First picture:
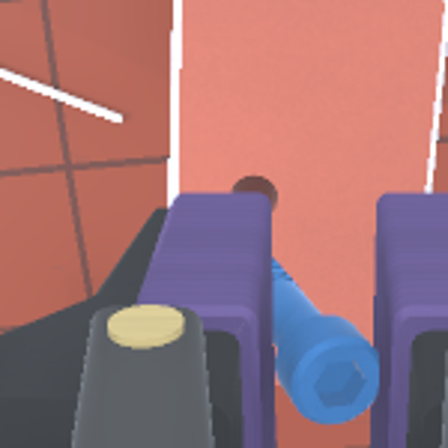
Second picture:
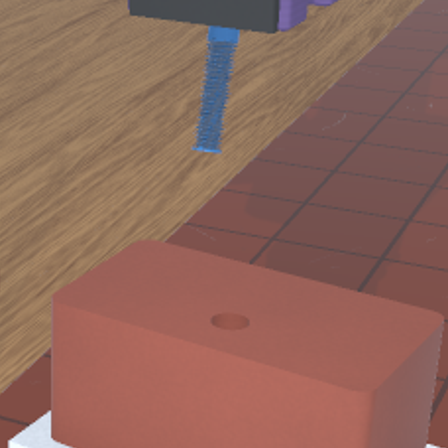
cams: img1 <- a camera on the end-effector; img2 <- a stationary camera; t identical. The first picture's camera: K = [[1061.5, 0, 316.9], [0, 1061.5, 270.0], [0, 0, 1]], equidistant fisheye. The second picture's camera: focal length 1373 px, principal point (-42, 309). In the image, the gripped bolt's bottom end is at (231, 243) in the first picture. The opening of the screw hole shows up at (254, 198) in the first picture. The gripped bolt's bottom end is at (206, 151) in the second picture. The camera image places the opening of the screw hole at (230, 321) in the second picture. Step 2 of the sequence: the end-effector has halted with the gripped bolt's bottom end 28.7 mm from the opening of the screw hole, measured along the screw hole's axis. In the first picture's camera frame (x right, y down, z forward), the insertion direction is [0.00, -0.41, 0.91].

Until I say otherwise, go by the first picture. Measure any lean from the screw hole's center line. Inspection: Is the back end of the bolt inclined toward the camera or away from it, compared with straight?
The back end is inclined 6° toward the camera.
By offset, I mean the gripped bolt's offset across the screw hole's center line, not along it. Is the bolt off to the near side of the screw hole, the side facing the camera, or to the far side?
near
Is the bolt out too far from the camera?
No
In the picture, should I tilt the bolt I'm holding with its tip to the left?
No
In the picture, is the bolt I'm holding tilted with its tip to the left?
Yes
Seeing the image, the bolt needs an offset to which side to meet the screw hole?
The right
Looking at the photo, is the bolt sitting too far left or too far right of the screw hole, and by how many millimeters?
Too far left, 1.7 mm
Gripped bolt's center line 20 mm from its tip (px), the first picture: (287, 316)
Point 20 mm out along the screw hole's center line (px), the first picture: (244, 258)
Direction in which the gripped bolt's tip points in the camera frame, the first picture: [-0.32, -0.35, 0.88]
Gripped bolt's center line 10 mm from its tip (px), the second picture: (215, 87)
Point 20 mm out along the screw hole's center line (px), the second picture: (237, 208)
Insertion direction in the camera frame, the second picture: [0.02, 0.90, 0.44]
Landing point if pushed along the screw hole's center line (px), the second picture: (197, 315)
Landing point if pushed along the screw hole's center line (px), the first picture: (247, 158)
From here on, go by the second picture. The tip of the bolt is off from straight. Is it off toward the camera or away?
toward
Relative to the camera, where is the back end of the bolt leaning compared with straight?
Away from the camera
